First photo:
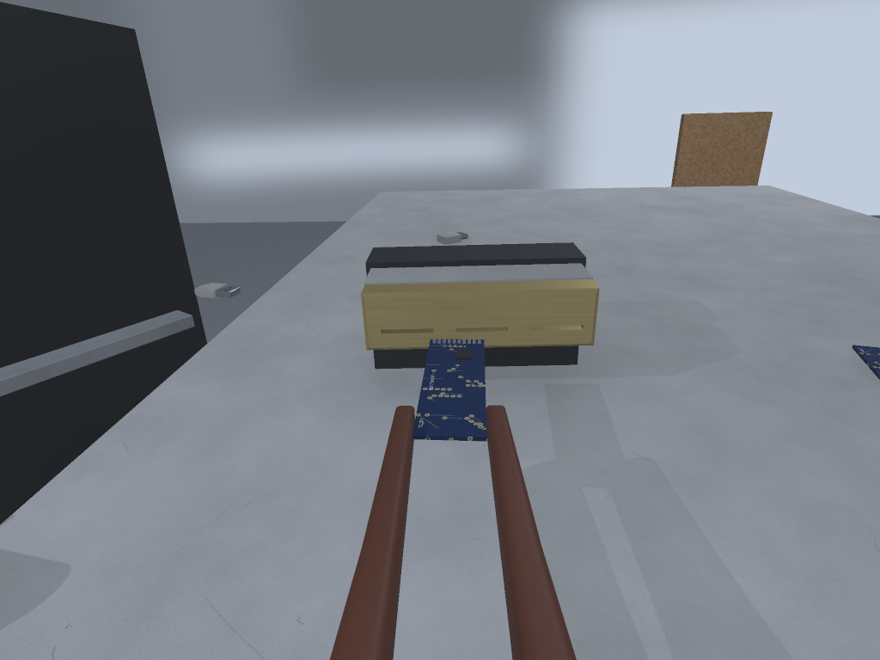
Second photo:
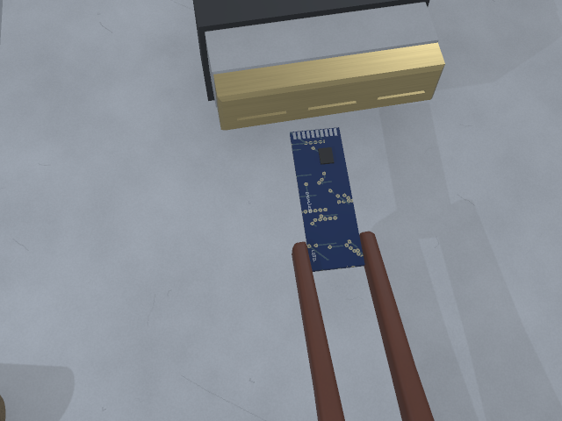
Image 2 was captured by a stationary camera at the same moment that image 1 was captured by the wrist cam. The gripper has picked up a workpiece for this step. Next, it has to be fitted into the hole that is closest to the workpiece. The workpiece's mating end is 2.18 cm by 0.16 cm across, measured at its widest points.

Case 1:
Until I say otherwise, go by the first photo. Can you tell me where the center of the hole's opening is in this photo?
[481, 329]
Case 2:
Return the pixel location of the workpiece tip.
[457, 340]
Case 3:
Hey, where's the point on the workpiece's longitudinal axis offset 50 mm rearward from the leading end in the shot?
[451, 411]
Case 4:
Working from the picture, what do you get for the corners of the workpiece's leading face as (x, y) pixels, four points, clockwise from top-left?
[430, 338], [484, 339], [484, 342], [430, 342]
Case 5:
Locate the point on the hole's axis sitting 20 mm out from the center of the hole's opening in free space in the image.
[484, 350]
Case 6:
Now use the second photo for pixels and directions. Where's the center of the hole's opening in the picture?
[332, 105]
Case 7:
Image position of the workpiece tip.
[314, 130]
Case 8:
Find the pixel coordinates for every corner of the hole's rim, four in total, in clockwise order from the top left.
[308, 107], [356, 100], [356, 102], [307, 110]
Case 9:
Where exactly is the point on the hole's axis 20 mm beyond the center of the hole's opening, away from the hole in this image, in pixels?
[342, 143]
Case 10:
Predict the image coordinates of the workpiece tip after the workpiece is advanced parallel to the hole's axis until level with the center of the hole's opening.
[309, 108]
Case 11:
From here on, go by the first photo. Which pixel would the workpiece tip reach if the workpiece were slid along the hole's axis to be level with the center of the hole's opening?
[456, 329]
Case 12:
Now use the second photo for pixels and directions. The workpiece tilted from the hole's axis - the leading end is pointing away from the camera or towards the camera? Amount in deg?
towards, 1 deg
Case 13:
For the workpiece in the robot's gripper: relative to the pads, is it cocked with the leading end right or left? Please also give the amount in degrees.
right, 3 deg
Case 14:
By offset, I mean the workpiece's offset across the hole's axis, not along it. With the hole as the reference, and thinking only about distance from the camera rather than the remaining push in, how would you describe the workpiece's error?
Closer to the camera than the target
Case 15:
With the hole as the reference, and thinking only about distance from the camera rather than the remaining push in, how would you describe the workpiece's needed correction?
Further from the camera
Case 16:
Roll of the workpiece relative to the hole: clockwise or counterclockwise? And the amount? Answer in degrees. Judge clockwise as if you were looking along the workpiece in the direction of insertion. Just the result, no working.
clockwise, 1 deg
